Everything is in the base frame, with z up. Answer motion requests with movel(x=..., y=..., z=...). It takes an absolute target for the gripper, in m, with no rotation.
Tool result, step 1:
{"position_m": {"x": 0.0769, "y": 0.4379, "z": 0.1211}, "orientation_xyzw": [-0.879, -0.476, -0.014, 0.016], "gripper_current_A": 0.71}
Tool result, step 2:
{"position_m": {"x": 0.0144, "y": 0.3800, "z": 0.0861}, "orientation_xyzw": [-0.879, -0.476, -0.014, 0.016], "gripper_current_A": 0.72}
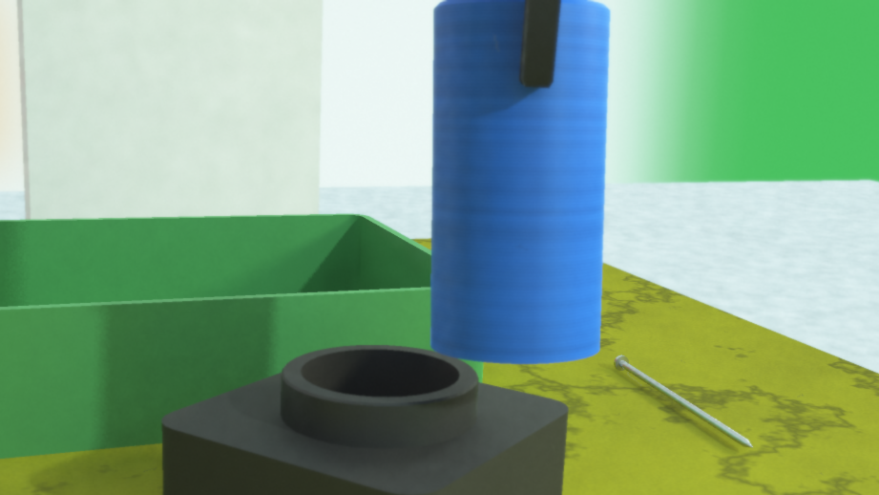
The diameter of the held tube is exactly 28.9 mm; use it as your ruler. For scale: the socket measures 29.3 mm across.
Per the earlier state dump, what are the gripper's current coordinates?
{"x": 0.0144, "y": 0.3800, "z": 0.0861}
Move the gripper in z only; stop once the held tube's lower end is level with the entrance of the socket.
movel(x=0.0144, y=0.3800, z=0.0758)
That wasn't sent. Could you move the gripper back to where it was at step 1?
movel(x=0.0769, y=0.4379, z=0.1211)
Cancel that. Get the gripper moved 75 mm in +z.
movel(x=0.0144, y=0.3800, z=0.1611)
